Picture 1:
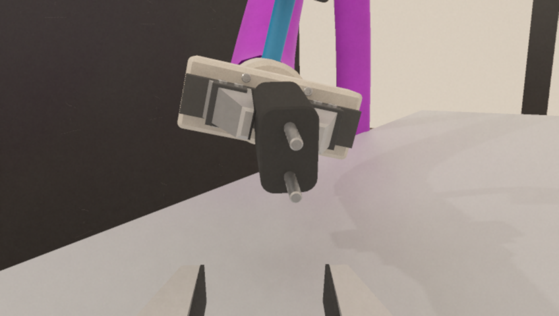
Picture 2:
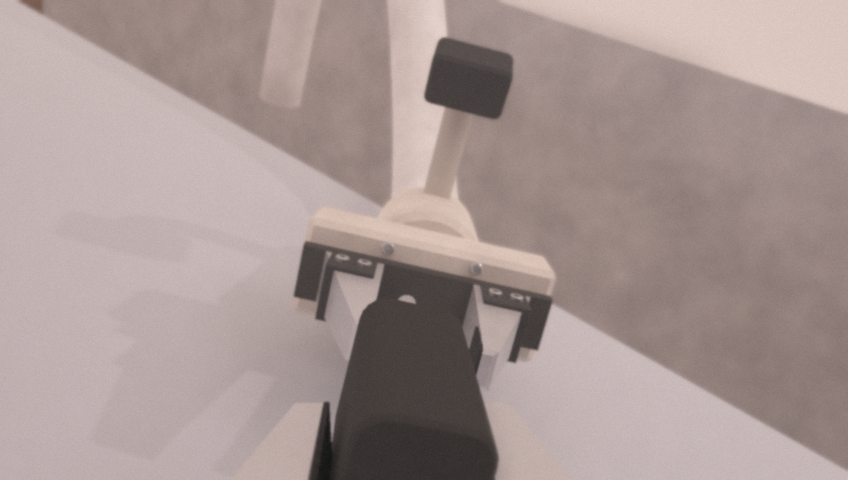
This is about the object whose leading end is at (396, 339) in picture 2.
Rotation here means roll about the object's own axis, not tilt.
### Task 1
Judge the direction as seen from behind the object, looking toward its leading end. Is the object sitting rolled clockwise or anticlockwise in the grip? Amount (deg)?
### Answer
clockwise, 14 deg
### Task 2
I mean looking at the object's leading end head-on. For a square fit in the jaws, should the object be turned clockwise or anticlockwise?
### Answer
clockwise
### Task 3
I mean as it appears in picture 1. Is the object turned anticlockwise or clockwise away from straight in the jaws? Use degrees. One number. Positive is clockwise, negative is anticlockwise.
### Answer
-14
